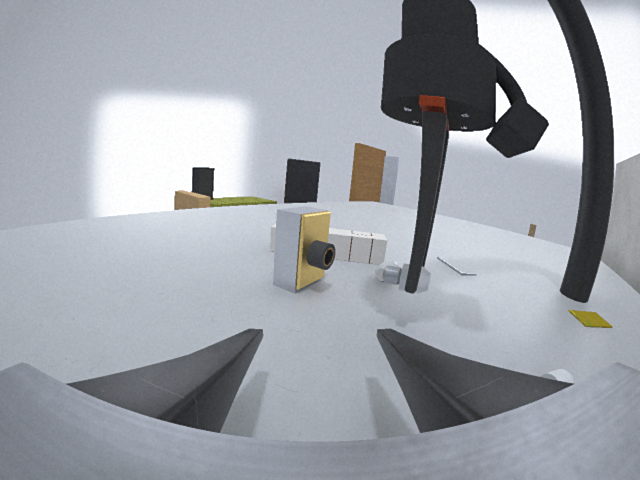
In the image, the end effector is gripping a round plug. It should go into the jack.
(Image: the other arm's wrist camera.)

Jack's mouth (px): [328, 257]
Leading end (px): [383, 273]
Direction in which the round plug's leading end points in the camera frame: [-0.91, -0.16, 0.39]
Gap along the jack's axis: 52.6 mm
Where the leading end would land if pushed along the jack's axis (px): [325, 256]
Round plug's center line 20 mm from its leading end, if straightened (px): [408, 280]
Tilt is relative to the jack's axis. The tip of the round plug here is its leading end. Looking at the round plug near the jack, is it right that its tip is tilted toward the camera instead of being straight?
Yes
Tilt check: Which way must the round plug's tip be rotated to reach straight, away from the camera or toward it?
The tip must be rotated 7.6° away from the camera.
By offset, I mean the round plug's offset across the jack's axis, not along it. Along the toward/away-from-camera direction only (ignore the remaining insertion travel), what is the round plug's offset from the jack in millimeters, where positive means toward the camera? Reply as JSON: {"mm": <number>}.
{"mm": 5.3}
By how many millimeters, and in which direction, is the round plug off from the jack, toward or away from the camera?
5.3 mm toward the camera
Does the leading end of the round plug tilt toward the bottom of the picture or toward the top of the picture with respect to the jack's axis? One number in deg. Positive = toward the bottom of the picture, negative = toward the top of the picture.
4.5
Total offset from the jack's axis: 5.3 mm
